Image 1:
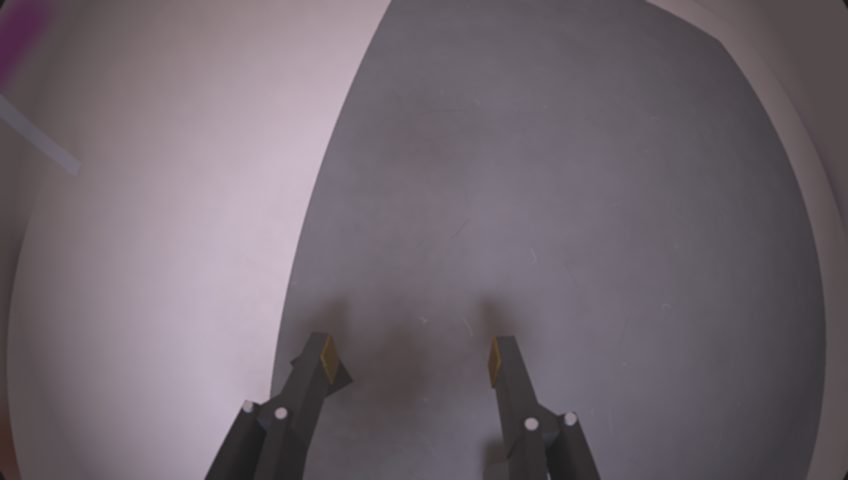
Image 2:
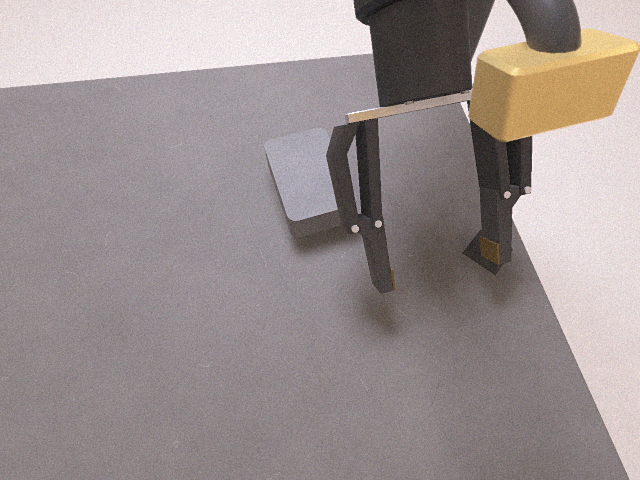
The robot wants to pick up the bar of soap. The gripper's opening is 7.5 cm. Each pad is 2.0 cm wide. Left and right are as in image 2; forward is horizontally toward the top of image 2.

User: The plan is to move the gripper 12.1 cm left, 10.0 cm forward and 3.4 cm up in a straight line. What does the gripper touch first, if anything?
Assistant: Nothing
